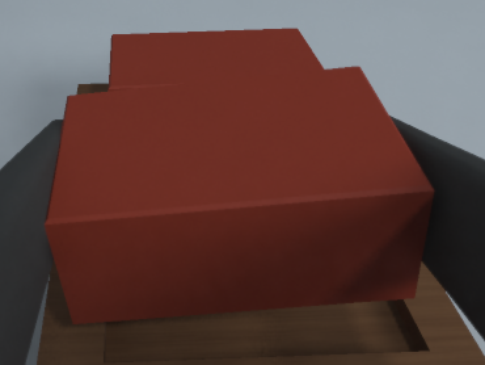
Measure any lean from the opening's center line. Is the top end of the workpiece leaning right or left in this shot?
Left.

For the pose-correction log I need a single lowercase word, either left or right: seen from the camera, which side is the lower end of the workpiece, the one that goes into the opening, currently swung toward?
right

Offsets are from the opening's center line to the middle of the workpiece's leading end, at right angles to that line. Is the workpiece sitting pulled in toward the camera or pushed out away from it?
Pulled in toward the camera, 1.2 mm.

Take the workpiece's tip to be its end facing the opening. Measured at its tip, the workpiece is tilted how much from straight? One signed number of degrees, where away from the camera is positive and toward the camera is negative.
+6°

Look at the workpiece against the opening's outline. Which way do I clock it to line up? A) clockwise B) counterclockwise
B

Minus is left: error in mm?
-4.2 mm
